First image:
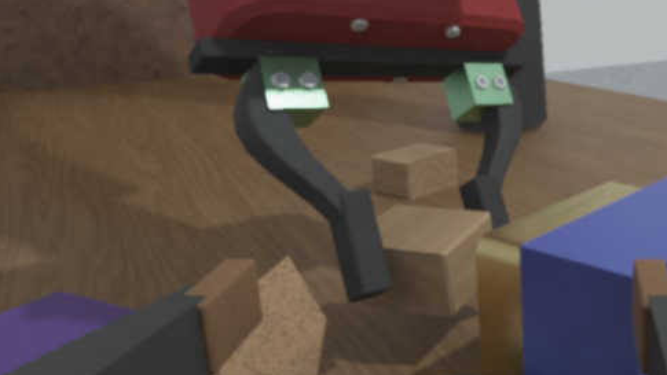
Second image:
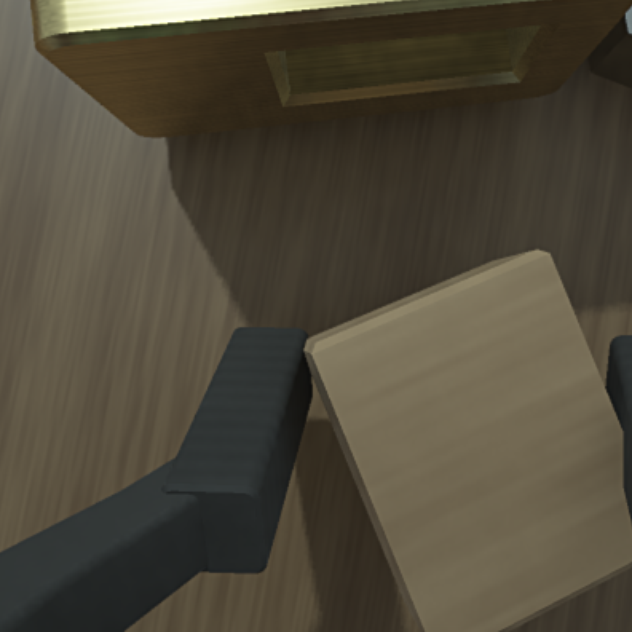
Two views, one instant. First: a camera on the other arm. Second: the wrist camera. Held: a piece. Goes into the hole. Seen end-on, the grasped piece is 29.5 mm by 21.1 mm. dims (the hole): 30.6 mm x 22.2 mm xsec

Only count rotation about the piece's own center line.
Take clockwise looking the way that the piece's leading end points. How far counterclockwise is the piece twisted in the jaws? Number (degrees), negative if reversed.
-15

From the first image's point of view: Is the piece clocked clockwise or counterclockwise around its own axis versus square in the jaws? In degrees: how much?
Counterclockwise, 15°

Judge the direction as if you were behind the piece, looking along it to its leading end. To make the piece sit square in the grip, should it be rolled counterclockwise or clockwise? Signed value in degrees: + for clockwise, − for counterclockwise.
-15
